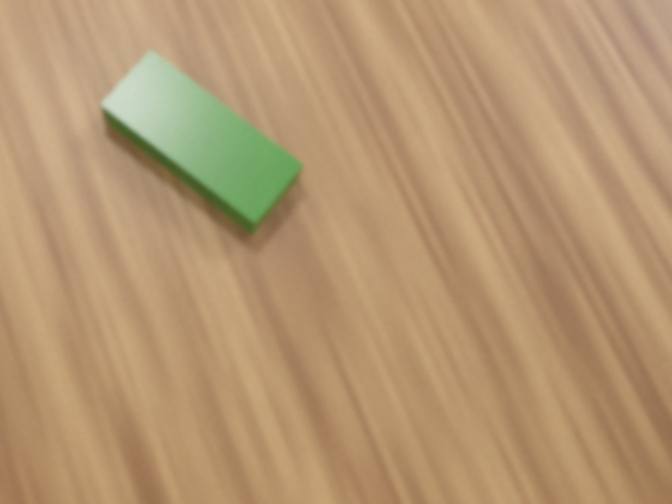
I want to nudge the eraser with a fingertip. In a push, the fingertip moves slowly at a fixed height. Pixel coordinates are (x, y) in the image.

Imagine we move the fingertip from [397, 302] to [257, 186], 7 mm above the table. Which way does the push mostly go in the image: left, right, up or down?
left

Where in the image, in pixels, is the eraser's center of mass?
[200, 141]

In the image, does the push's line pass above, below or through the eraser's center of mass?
Through it

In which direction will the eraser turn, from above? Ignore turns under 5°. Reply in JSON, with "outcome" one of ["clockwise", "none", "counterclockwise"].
{"outcome": "none"}
